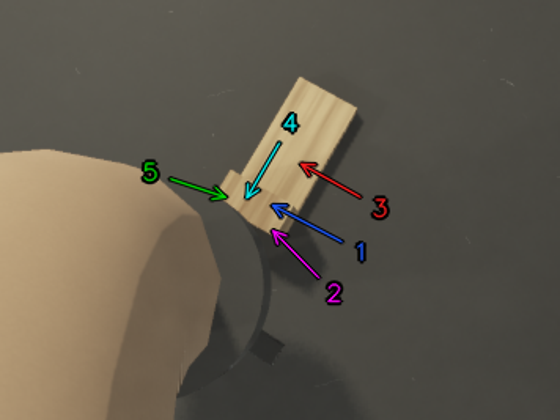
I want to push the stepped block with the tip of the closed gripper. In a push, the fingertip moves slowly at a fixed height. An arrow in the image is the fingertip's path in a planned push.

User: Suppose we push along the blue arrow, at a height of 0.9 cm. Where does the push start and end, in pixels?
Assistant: From (341, 241) to (273, 205)

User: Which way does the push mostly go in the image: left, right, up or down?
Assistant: left

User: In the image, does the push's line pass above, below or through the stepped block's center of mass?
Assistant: Below it

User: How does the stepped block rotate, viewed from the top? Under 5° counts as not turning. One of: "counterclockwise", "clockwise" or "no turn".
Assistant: clockwise
